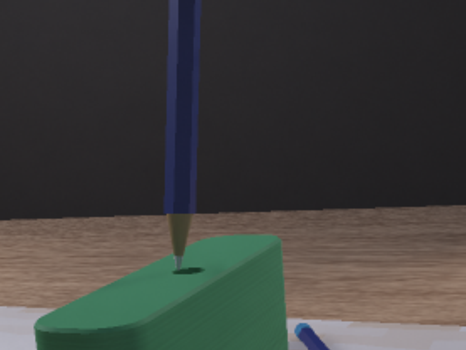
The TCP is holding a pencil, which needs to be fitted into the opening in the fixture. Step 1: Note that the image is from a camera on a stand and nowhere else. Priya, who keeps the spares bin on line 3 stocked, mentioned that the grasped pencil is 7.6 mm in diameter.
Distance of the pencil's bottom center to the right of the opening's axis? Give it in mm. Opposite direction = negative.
-2.4
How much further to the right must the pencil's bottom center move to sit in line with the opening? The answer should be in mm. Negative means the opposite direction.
2.4
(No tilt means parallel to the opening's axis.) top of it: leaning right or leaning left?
right
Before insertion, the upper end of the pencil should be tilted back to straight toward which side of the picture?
Left
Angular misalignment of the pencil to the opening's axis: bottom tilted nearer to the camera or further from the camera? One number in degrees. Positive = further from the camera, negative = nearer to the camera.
-9.2
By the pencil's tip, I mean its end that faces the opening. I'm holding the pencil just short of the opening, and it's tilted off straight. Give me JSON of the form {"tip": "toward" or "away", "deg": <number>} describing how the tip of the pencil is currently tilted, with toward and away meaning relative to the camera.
{"tip": "toward", "deg": 9.2}
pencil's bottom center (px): (178,270)
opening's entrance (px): (188,271)
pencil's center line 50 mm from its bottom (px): (183,62)
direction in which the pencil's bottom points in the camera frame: [-0.02, 1.00, 0.05]
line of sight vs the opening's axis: 79.0 deg
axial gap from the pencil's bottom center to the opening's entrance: 0.2 mm
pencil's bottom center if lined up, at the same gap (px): (188,270)
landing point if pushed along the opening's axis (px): (178,271)
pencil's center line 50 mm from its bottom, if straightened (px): (159,59)
